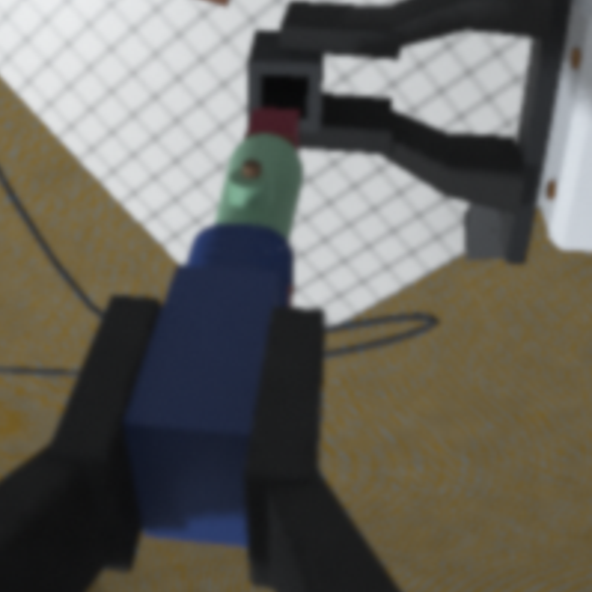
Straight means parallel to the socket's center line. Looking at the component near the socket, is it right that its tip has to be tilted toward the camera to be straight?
No
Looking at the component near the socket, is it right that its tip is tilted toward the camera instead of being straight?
Yes
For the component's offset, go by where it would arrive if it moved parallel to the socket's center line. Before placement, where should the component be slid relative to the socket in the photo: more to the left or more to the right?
It should be slid more to the right.
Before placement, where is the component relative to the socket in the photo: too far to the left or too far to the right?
It's too far to the left.
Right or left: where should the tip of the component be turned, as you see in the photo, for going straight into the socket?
left
